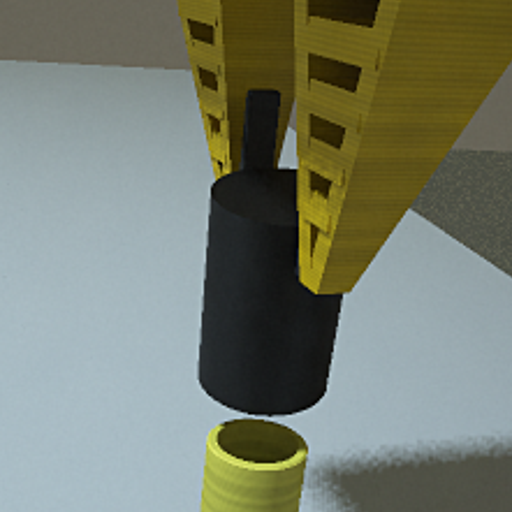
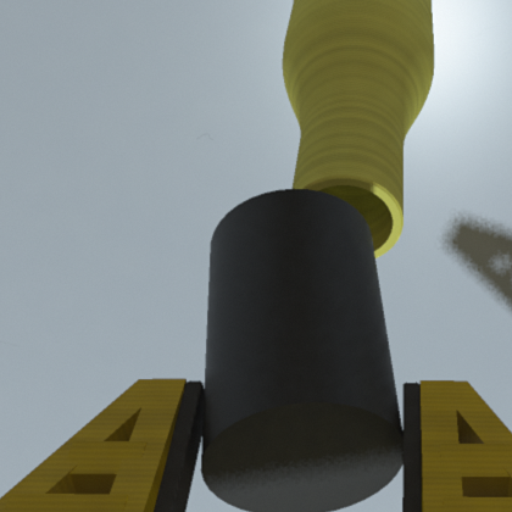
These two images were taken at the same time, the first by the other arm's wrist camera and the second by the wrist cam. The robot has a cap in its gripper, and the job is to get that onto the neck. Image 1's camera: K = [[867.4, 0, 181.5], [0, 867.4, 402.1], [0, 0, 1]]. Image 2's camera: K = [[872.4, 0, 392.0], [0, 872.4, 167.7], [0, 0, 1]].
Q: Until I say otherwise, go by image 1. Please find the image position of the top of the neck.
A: [257, 441]

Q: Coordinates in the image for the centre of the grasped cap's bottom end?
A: [261, 378]

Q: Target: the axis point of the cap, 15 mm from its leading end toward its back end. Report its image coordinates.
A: [272, 292]

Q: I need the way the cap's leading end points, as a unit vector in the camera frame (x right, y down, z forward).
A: [-0.05, 0.81, 0.59]

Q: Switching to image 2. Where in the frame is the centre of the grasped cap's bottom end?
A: [292, 247]

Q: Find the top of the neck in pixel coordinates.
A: [345, 222]

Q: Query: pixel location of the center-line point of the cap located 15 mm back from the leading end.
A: [297, 343]

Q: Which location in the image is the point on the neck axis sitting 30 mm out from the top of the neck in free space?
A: [329, 408]

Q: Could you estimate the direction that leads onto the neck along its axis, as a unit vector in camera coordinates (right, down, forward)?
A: [0.01, -0.59, 0.80]

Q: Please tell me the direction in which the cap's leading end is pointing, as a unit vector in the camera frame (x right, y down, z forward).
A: [-0.13, -0.64, 0.76]

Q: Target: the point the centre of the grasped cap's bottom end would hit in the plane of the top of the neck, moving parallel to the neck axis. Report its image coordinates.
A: [298, 209]

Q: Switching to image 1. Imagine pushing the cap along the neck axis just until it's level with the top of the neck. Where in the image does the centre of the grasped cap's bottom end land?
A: [256, 421]

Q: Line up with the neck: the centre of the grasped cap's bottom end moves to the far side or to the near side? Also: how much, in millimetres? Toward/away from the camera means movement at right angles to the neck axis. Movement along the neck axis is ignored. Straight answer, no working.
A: near side, 6 mm

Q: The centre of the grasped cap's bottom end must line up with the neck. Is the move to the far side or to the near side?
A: near side

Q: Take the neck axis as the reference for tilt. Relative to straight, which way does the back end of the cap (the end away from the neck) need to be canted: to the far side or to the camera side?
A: Far side

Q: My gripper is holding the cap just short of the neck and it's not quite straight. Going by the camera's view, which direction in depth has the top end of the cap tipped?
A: Toward the camera
